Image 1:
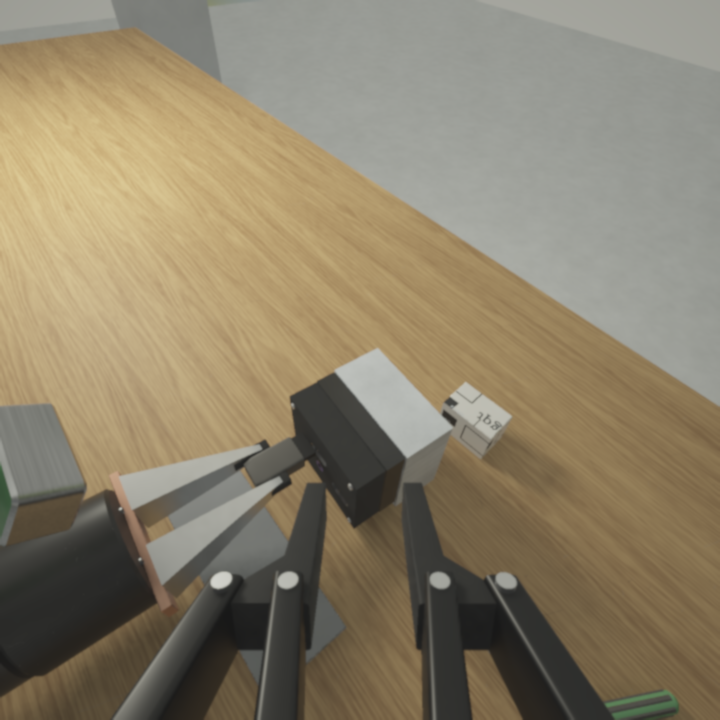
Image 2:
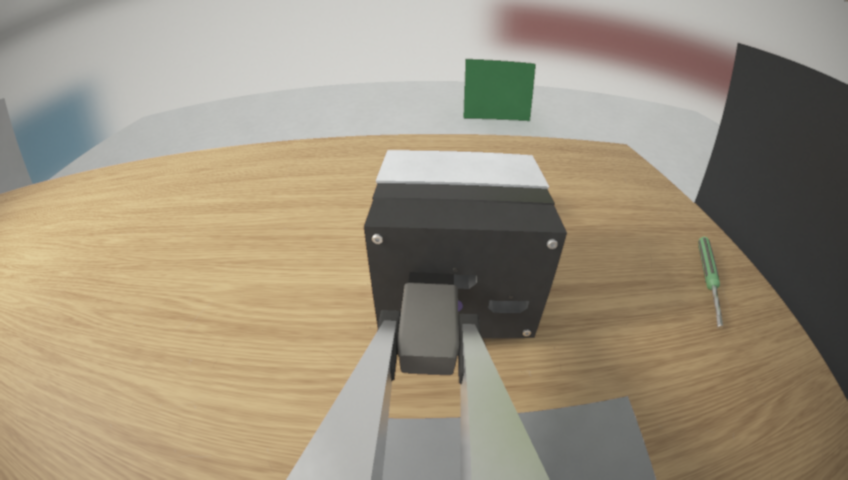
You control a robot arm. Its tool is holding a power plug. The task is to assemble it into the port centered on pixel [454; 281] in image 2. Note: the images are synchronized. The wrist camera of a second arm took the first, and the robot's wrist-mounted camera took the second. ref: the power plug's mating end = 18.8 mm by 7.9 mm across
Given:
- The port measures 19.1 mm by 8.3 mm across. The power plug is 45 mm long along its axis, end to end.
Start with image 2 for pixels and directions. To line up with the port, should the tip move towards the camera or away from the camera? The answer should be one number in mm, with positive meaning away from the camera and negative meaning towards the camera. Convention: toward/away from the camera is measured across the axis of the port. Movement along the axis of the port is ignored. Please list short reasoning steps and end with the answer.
Image 2: tip at (431, 279), port at (454, 281)
Image 1: tip at (309, 444), port at (319, 455)
Let g be the gap along the axis, d the offset away from image 2's camera, and s the offset to the right in image 2
s ≈ -10.1 mm
In image 2 it looks -1.1 mm out along the axis: 0.68 g + 0.73 d + 0.04 s = -1.1
In image 1 it looks 2.1 mm out along the axis: 0.98 g + 0.19 d - 0.09 s = 2.1
Solving: g = 1.7 mm, d = -2.5 mm
Answer: 2.5
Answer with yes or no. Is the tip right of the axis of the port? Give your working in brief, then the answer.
Tip at (431, 279), port at (454, 281)
Gap along the axis ≈ 1.7 mm
Pushed straight in, it lands at (431, 276)
Its miss has a component of 23.3 px left
Scale that way ≈ 2.29 px/mm
Offset = 23.3 / 2.29 = 10.2 mm
Answer: No
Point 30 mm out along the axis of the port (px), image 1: (280, 478)
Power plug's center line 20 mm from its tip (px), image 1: (284, 458)
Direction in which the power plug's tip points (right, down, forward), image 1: [0.81, -0.41, 0.43]
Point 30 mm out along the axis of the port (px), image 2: (455, 335)
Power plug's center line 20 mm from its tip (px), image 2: (429, 313)
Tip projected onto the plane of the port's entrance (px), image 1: (311, 443)
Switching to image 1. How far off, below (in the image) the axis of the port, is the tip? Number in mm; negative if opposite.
-10.2
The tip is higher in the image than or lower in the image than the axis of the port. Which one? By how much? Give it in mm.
10.2 mm higher
